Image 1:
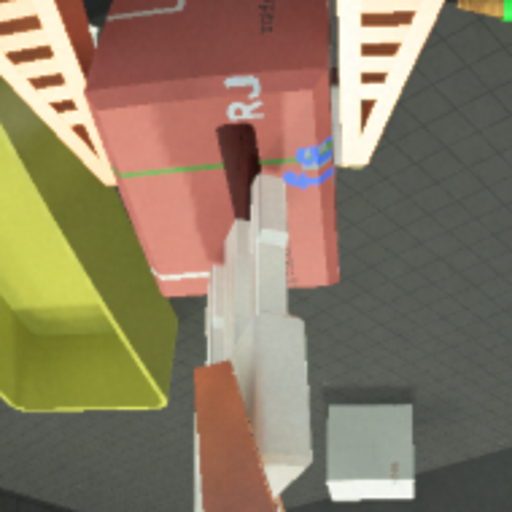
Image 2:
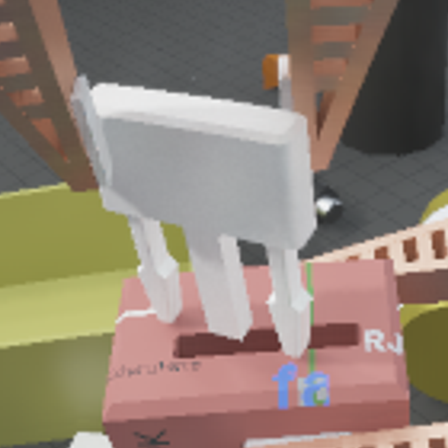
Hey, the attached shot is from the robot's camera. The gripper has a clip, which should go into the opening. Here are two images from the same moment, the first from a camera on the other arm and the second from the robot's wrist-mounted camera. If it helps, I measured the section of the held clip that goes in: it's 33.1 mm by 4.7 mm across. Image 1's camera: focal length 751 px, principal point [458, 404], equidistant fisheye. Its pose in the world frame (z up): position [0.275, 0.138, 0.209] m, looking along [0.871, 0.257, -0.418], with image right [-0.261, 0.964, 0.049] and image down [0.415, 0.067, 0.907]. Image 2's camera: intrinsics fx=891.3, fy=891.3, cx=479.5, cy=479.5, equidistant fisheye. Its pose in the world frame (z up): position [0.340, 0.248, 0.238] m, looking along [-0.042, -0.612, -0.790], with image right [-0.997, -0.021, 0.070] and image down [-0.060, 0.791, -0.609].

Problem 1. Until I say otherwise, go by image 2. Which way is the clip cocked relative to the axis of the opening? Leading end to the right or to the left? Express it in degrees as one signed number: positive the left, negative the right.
-2
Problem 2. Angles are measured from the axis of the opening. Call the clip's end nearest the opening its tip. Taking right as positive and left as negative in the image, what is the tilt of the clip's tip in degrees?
2°
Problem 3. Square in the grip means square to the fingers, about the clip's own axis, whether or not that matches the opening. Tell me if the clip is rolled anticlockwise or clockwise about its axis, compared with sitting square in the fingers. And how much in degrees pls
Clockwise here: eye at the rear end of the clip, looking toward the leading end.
clockwise, 26°
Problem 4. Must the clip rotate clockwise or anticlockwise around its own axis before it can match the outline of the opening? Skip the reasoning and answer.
anticlockwise
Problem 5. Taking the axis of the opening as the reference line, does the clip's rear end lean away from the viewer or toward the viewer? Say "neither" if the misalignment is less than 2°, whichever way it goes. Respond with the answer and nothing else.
neither
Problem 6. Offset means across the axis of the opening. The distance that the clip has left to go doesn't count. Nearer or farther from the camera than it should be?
farther
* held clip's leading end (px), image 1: [243, 230]
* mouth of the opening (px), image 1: [248, 197]
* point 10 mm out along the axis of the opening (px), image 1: [245, 244]
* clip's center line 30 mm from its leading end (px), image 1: [243, 388]
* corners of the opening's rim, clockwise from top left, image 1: [214, 125], [253, 122], [276, 257], [244, 259]
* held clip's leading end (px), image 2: [231, 328]
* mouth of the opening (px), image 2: [266, 339]
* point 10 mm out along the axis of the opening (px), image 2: [260, 300]
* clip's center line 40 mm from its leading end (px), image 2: [192, 152]
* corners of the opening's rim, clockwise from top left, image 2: [175, 335], [359, 321], [361, 345], [172, 359]
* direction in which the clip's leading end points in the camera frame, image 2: [-0.06, 0.53, 0.84]
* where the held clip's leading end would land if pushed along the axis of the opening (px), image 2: [232, 336]
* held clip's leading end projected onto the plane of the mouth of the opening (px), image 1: [243, 221]
